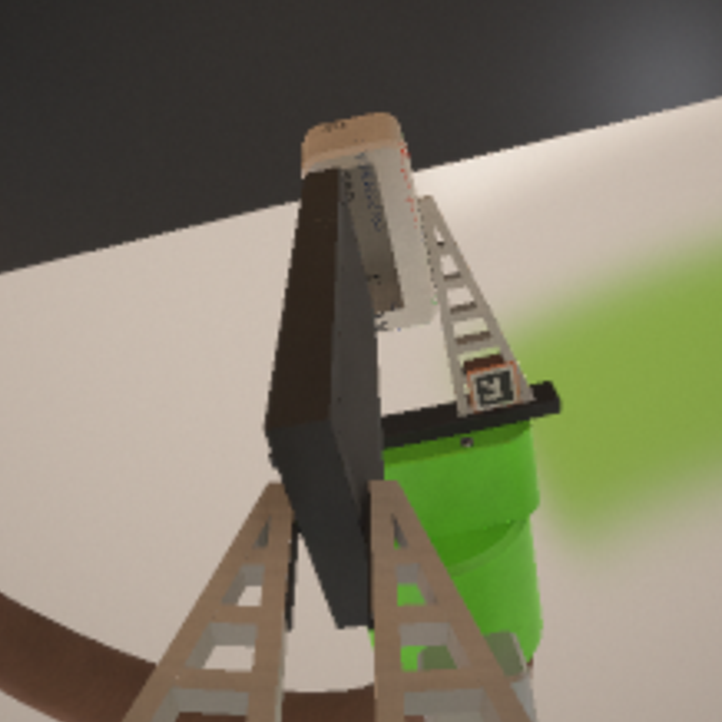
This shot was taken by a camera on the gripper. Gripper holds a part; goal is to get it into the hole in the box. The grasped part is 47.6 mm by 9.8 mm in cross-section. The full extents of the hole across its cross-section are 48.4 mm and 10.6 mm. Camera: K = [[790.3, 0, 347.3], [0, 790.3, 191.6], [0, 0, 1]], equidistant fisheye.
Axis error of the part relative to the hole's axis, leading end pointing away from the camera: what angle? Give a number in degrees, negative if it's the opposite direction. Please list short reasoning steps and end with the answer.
If it were straight, the part would be seen about 26° from end-on
It's seen about 25° from end-on
Its rear end leans 26 - 25 = 1° towards the camera, so its leading end points away from the camera
So: 1
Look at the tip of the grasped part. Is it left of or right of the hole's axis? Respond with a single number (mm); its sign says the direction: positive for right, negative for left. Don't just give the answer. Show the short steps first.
Leading end at (341, 247), hole at (372, 242)
Gap along the axis ≈ 8.2 mm
Pushed straight in, it lands at (341, 235)
Its miss has a component of 31.0 px left
Scale that way ≈ 3.43 px/mm
Offset = 31.0 / 3.43 = 9.0 mm
So: -9.0
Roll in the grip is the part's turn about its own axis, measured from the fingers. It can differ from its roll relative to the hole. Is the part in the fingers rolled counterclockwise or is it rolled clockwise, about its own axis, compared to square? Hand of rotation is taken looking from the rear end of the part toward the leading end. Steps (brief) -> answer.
Across its leading end, its midline runs from (324, 251) to (358, 244)
Square in the fingers, that would run from (324, 248) to (359, 247)
So it's rolled about 11° counterclockwise
So: counterclockwise
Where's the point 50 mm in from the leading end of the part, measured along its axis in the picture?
(339, 340)
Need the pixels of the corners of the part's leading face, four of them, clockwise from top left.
(304, 173), (340, 166), (375, 316), (342, 322)
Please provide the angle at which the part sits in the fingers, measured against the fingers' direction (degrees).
0 degrees
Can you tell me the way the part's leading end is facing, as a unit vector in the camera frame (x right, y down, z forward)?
[0.00, -0.35, 0.94]
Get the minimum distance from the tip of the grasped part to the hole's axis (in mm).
9.6 mm
